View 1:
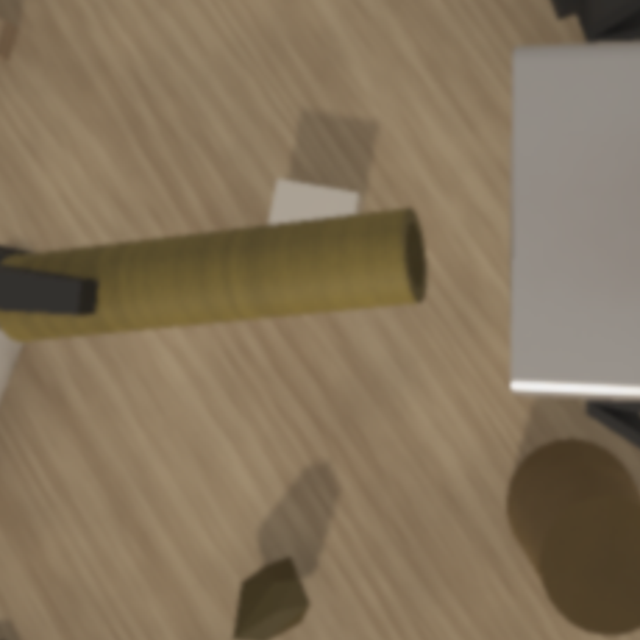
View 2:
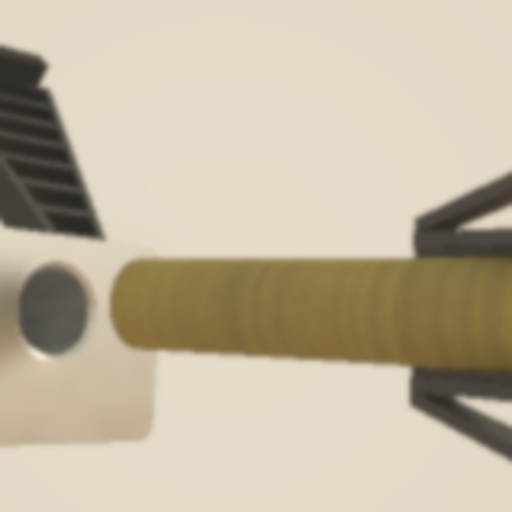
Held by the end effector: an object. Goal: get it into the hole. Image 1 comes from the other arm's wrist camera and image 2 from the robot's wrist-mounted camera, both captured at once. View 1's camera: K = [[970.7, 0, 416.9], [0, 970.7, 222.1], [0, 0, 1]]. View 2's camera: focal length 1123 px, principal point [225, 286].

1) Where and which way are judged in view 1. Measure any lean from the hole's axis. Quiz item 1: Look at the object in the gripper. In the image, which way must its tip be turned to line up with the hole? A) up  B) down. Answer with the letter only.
B
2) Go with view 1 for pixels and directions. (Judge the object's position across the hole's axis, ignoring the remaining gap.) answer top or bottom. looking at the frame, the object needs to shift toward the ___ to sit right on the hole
top
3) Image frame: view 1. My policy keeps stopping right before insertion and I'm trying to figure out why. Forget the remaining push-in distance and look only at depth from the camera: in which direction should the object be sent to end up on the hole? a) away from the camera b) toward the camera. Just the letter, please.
a
